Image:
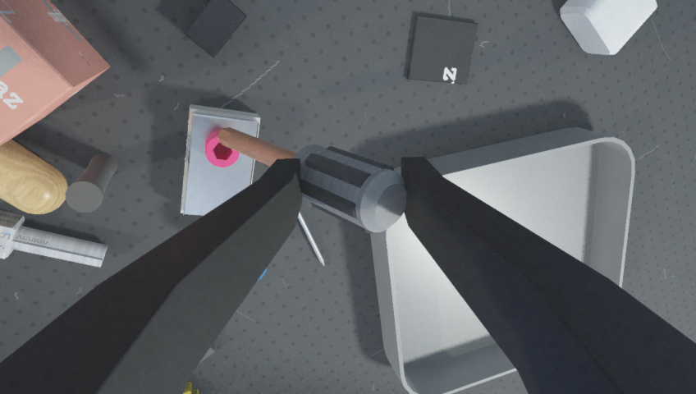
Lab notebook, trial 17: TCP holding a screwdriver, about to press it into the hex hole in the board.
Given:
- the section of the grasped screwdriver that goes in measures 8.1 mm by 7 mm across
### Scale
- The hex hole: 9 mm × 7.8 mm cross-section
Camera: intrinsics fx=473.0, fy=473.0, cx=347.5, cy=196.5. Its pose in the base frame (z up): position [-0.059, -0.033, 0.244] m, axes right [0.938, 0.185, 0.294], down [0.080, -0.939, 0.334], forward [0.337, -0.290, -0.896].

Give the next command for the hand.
Swing the screwdriver's back end 23.6 degrees to the left, pivoting on its tip. Roll it 11.8 degrees clockwise, as seen from its back end. Move the screwdriver 0.14 cm to the left and 0.94 cm toward the bottom of the picture. Then slide it straight in.
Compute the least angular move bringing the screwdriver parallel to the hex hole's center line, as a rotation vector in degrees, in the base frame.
[3, -23, 0]
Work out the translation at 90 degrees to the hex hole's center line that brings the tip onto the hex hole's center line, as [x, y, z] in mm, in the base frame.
[0.4, -9.5, 0.0]
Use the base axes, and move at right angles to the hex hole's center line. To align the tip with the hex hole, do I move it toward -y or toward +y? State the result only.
-y
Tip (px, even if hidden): x=225, y=135
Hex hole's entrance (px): x=222, y=151
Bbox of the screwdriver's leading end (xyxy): [218, 128, 232, 143]
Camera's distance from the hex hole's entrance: 22.2 cm
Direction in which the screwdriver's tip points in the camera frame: [-0.65, -0.29, 0.70]
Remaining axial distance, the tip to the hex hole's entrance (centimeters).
Unclear from nearly end-on: about 0.00 to 2.10 cm. A side view would help.
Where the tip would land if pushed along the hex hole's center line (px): x=224, y=130
